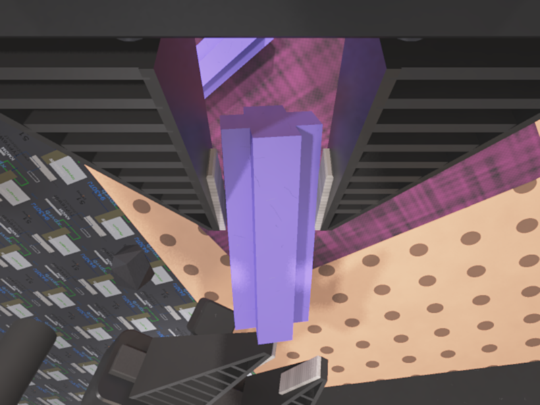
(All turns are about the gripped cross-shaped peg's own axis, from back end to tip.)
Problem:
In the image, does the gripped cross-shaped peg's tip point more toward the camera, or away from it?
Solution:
Away
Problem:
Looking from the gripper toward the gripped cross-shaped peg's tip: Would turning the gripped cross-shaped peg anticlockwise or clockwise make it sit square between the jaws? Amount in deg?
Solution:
8° clockwise
